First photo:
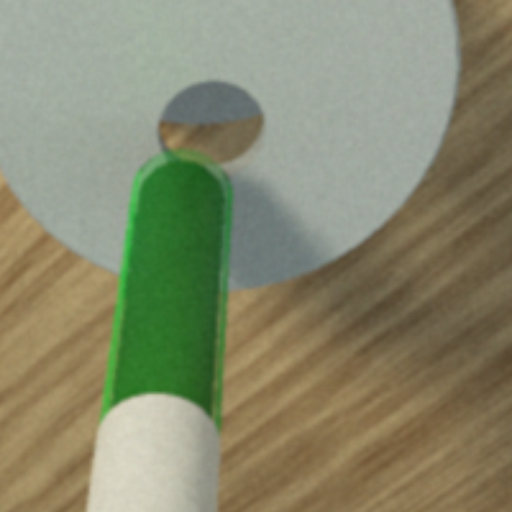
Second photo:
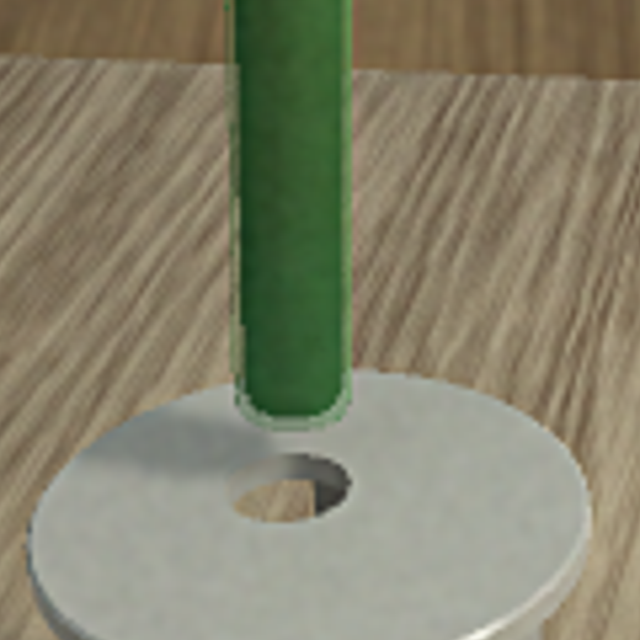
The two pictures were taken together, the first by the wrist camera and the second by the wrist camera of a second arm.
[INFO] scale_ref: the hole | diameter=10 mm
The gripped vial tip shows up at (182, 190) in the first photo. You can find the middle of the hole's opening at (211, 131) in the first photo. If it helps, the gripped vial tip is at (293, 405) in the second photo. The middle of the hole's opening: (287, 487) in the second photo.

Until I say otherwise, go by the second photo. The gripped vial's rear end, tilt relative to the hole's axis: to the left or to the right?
Right
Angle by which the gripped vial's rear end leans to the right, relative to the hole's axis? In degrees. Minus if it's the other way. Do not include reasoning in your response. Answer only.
4.4
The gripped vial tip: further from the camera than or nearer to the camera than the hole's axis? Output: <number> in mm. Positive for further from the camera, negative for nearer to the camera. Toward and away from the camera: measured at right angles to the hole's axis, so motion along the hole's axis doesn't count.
4
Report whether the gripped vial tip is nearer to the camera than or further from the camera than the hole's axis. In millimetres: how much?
4 mm further
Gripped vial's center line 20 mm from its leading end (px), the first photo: (170, 314)
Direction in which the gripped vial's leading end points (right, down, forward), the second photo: [-0.01, 0.87, 0.49]
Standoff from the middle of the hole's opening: 5 mm
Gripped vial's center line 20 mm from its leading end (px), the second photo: (290, 176)
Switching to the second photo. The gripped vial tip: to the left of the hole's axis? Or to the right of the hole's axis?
Right
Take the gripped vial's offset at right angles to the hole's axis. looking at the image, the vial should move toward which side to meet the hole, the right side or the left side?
the left side
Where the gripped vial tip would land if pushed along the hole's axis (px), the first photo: (181, 162)
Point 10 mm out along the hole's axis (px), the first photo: (215, 189)
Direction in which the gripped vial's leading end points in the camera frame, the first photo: [0.07, -0.71, 0.70]
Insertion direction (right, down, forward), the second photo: [0.07, 0.86, 0.50]
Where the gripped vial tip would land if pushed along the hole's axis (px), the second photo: (298, 458)
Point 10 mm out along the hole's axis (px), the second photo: (276, 377)
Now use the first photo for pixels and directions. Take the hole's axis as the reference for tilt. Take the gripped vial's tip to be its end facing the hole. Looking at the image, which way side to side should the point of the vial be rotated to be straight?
Left
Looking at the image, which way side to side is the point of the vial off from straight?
Right
